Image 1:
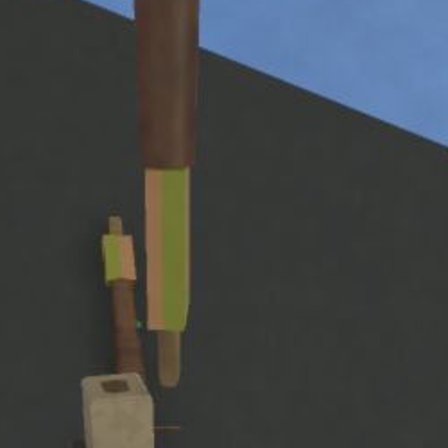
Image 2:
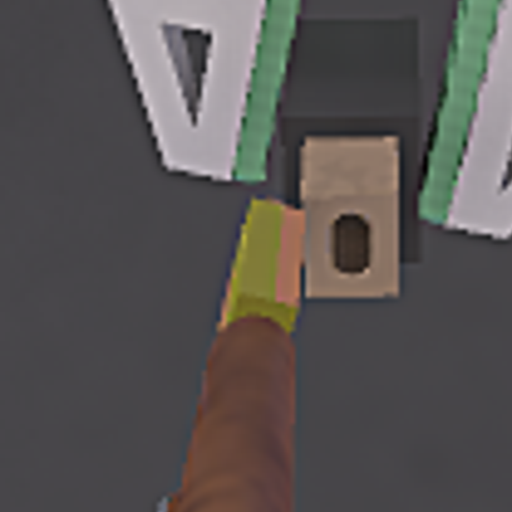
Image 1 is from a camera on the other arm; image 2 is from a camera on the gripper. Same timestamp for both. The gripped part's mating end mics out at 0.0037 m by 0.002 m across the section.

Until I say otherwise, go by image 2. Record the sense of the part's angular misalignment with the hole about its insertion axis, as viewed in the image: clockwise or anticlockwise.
clockwise
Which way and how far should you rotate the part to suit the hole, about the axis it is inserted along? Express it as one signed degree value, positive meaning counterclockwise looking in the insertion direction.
+16.1°
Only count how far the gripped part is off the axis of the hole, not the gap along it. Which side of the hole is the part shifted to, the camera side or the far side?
The camera side, 2 mm.
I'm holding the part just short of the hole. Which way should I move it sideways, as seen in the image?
Right.
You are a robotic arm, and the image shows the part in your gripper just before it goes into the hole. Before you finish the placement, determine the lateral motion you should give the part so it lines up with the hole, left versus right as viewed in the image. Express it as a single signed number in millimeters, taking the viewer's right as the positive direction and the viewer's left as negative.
+5 mm
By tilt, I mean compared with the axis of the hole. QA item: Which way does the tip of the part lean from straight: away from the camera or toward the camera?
The tip leans 4.8° away from the camera.
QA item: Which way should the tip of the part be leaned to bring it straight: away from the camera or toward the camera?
The tip should be leaned 4.8° toward the camera.
